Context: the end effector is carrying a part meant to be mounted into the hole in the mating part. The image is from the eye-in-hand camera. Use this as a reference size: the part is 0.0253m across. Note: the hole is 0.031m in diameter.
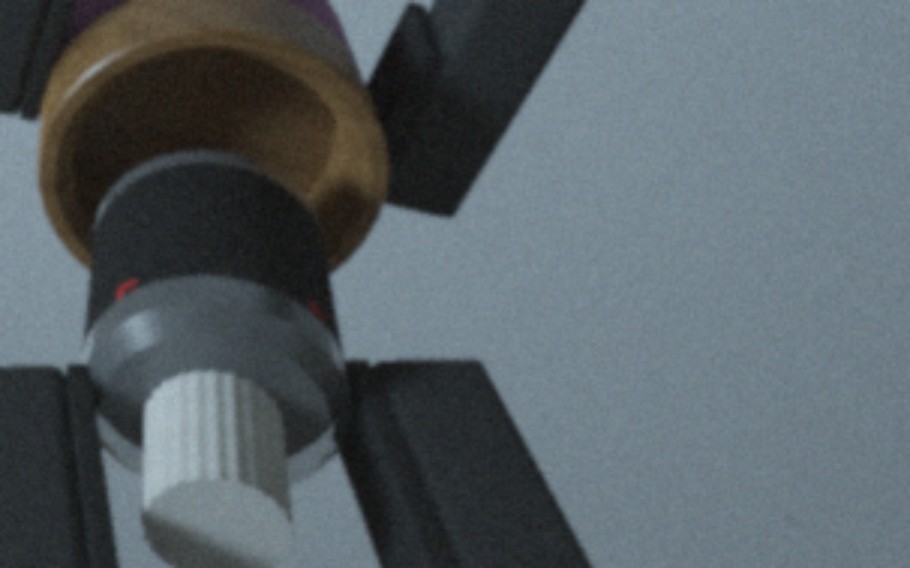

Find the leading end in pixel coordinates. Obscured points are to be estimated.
(206, 232)
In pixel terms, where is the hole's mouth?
(209, 180)
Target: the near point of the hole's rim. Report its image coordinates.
(193, 63)
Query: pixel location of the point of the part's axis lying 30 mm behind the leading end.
(213, 438)
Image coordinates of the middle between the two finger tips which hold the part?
(212, 397)
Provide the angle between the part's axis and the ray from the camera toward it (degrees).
38 degrees
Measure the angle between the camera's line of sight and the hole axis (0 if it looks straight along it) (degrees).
36 degrees
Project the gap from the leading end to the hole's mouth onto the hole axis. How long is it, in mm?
0.8 mm
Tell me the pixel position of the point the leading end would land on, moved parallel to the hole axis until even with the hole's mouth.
(205, 228)
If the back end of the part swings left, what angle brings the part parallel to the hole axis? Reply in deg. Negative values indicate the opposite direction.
-3
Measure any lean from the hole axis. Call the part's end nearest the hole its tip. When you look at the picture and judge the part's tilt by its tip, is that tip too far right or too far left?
The tip is too far right.
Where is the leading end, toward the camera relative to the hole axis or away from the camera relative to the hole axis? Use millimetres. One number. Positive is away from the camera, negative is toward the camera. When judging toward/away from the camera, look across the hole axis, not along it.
6.5
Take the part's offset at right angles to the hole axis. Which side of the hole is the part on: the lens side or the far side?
the far side
